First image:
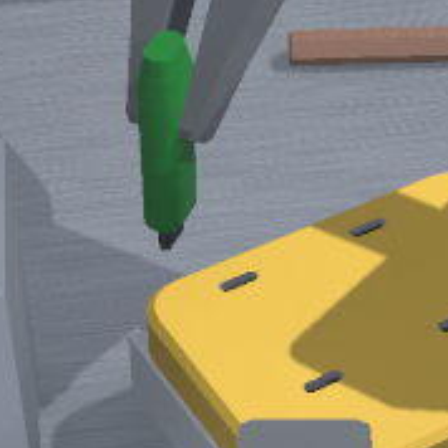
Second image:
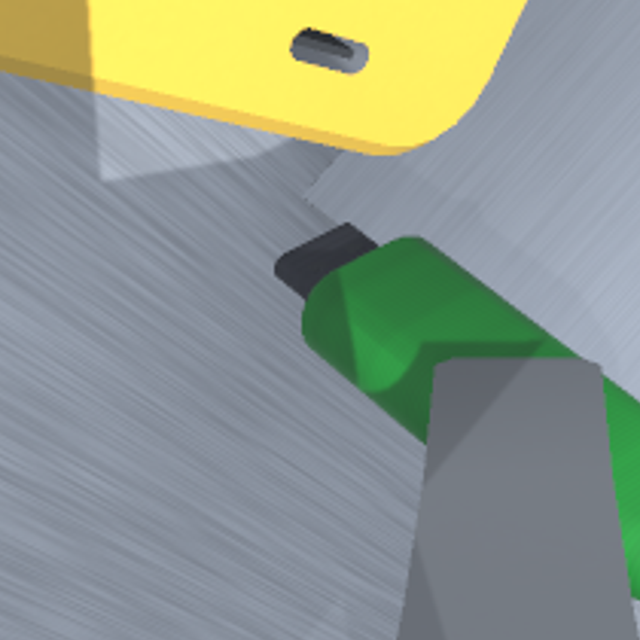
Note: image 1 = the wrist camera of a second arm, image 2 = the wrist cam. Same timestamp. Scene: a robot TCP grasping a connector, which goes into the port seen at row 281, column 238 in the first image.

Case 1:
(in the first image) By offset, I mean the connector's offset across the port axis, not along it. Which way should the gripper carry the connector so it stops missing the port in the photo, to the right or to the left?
It should carry it to the right.
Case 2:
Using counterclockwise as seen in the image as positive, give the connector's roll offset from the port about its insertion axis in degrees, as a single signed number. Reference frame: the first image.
35.3
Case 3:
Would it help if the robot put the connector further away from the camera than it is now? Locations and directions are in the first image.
No
